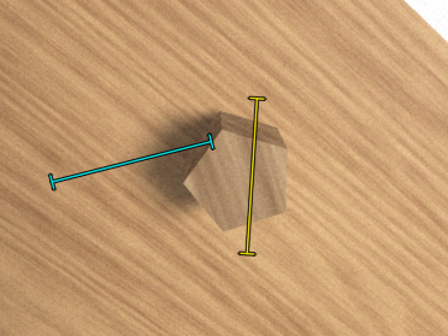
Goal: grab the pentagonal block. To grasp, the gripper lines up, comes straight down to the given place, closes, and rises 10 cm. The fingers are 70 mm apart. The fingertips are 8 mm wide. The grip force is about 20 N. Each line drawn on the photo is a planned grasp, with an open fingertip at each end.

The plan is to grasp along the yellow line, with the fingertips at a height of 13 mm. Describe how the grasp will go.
It's held firmly, and lifts cleanly.
